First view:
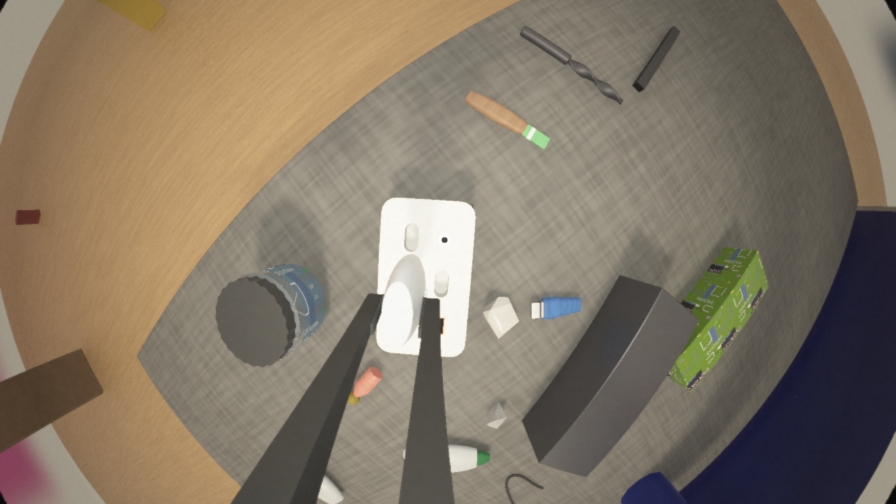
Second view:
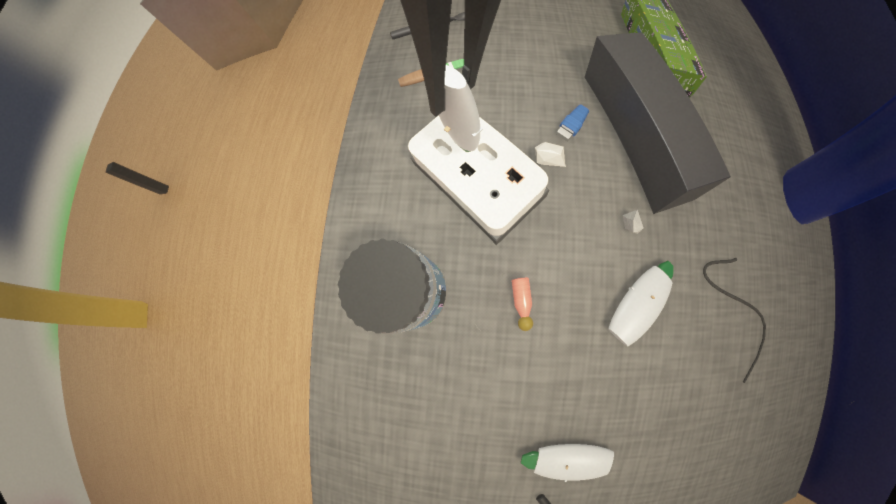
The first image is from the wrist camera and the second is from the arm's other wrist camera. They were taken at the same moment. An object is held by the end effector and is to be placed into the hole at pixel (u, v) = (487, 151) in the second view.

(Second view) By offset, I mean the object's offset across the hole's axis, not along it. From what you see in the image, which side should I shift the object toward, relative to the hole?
The right

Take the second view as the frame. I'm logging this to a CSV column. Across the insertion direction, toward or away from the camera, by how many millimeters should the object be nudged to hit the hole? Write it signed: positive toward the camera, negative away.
-4.4

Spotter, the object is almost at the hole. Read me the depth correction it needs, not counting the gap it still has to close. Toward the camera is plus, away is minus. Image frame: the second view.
-4.4 mm

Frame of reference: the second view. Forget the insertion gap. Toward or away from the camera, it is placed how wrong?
Too much toward the camera
